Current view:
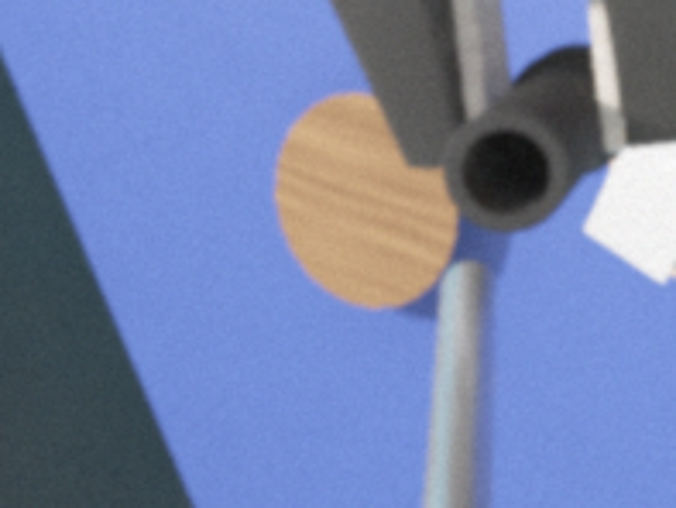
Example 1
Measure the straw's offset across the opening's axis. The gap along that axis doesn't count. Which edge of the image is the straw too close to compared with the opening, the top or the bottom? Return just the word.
bottom
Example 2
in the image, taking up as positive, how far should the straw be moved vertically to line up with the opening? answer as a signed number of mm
+6 mm
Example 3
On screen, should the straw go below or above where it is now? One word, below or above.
above
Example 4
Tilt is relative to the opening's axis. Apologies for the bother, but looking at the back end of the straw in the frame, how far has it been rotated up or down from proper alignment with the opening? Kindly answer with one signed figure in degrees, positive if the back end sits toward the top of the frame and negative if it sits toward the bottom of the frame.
-15°
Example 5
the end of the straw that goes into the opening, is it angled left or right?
left
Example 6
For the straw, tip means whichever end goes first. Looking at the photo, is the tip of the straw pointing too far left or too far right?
It's pointing too far left.
